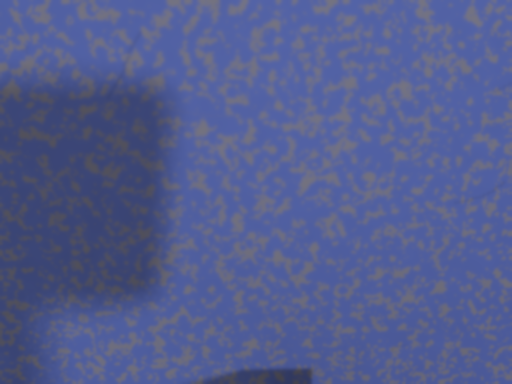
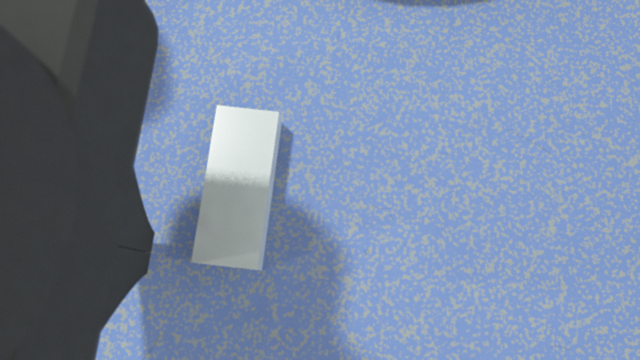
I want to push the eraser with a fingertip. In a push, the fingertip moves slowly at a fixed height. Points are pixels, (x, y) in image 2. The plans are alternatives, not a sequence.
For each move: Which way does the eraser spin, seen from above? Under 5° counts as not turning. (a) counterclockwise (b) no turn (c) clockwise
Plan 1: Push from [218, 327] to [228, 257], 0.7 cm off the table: b
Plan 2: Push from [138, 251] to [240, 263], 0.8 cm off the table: a
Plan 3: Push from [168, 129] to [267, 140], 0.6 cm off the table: c
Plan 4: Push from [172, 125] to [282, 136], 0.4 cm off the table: c
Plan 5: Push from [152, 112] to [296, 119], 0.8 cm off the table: c
